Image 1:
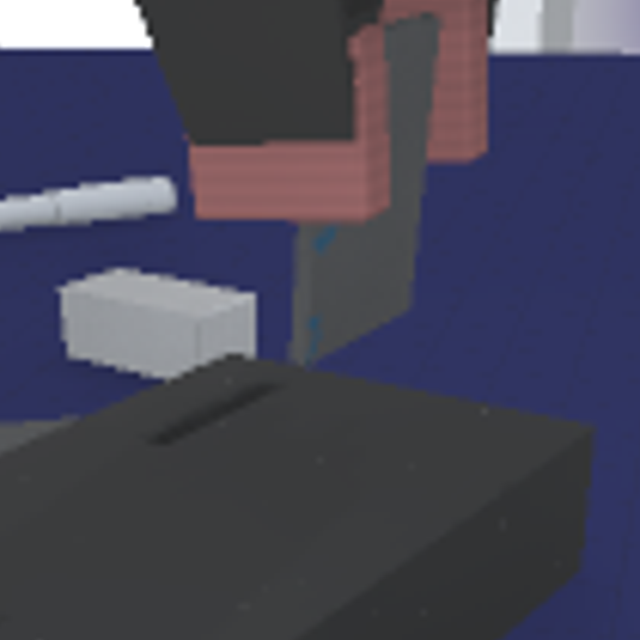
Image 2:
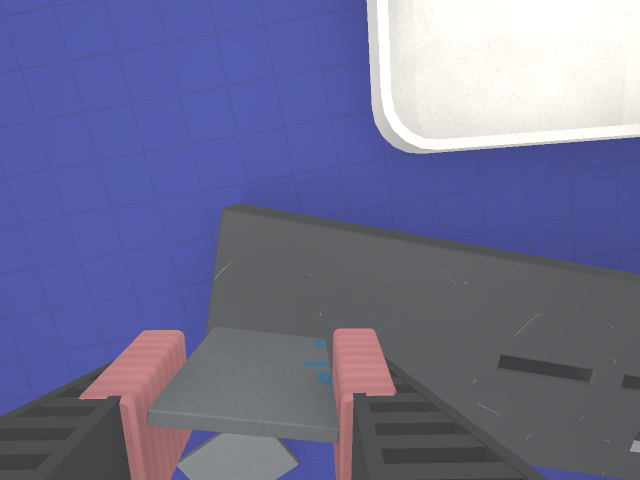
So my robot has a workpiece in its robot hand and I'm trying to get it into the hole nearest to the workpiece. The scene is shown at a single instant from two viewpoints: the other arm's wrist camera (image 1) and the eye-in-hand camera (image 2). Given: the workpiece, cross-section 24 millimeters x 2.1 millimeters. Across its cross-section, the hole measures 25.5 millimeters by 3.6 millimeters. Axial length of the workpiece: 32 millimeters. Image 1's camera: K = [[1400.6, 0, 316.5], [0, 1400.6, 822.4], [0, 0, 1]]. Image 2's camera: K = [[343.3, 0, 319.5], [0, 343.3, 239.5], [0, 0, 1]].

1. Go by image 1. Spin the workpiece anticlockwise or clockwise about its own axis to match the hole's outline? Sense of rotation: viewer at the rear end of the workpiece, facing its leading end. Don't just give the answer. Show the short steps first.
Across its leading end, its midline runs from (344, 333) to (360, 338)
Matched to the hole, that would run from (344, 333) to (359, 338)
So it's rolled about 2° anticlockwise
=> Clockwise
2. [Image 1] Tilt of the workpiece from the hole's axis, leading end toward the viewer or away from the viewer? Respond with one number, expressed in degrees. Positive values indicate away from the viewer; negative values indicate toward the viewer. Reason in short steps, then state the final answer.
If it were straight, the workpiece would be seen about 74° from end-on
It's seen about 70° from end-on
Its rear end leans 74 - 70 = 4° toward the viewer, so its leading end points away from the viewer
=> 4
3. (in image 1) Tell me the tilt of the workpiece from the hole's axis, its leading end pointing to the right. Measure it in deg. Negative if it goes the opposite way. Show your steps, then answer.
Leading end at (352, 336)
10 mm back along its center line: (359, 248)
If it were straight, that would be at (352, 246)
The difference has a component of 7.3 px to the right
At about 8.86 px/mm, that's 7.3 / 8.86 = 0.8 mm
Its rear end leans asin(0.8 / 10) = 5° that way, so its leading end points to the left
=> -5
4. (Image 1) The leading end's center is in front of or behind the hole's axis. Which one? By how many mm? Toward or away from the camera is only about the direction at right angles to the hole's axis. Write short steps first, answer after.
Image 1: leading end at (352, 336), hole at (217, 409)
Image 2: leading end at (269, 337), hole at (277, 384)
Let g be the gap along the axis, d the offset away from image 1's camera, and s the offset to the right in image 1
s ≈ 16.7 mm
In image 1 it looks 7.6 mm out along the axis: 0.94 g + 0.33 d - 0.02 s = 7.6
In image 2 it looks -3.4 mm across the axis (right is positive): -0.81 d - 0.58 s = -3.4
Solving: g = 11.2 mm, d = -7.8 mm
=> In front, 7.8 mm
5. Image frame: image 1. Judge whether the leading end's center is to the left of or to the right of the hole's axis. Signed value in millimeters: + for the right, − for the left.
16.7
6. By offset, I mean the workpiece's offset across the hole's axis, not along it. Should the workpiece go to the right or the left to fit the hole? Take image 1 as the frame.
It should go to the left.
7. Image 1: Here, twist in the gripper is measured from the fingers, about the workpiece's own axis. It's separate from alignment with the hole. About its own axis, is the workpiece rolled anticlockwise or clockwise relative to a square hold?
Clockwise
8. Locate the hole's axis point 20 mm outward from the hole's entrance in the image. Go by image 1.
(207, 242)
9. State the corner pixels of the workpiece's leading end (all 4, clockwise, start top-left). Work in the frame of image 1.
(289, 363), (394, 307), (409, 311), (305, 367)
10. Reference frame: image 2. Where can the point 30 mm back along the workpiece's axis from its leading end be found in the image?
(246, 418)
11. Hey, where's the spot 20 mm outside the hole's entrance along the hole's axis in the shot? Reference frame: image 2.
(267, 443)
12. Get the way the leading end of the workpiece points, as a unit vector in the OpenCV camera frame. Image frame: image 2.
[-0.05, -0.07, 1.00]
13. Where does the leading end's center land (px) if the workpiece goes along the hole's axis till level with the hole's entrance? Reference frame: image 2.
(275, 317)
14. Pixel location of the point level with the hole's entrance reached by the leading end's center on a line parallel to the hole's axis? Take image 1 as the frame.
(352, 428)
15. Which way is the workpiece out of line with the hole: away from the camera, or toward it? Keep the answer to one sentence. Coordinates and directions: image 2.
It is out of line toward the camera.
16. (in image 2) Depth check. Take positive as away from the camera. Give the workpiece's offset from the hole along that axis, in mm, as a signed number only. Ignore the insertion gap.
-18.0
